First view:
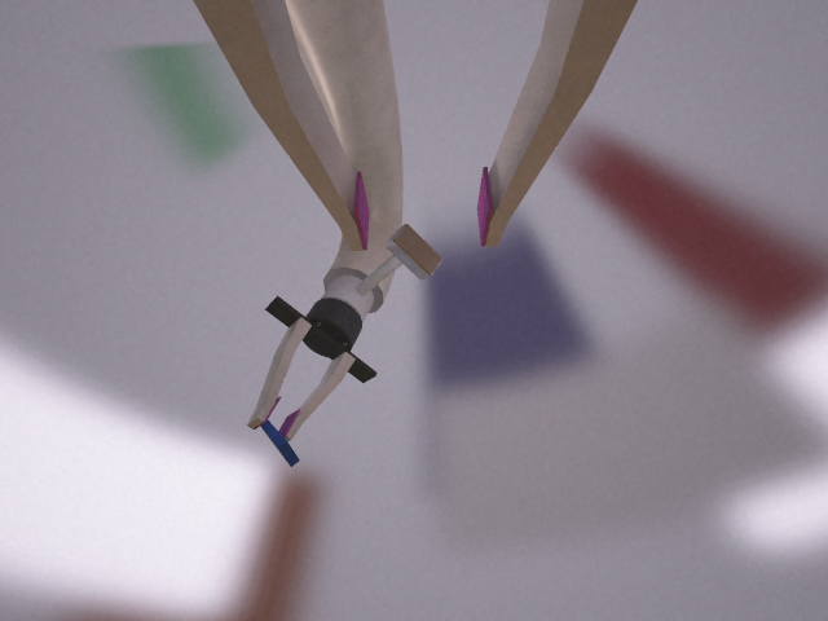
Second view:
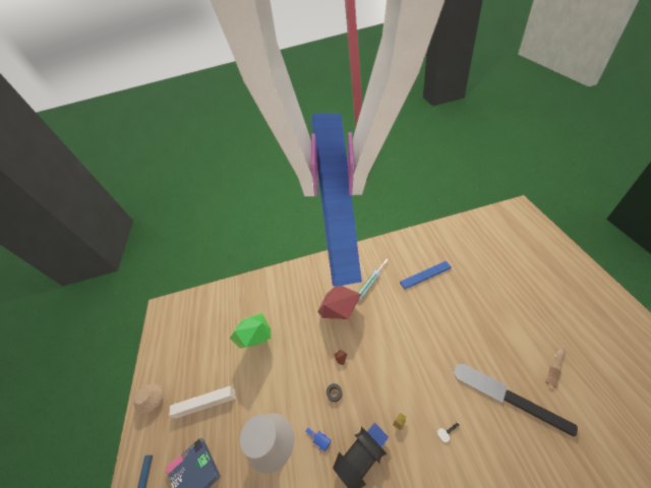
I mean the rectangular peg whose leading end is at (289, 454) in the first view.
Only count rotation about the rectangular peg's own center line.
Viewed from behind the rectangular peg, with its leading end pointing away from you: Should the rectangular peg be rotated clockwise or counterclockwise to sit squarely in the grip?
Clockwise

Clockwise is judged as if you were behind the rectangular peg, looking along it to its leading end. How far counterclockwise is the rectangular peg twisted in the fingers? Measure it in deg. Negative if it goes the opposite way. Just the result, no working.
21

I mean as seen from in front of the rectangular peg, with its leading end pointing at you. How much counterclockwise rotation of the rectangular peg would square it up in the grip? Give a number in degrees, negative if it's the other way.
21
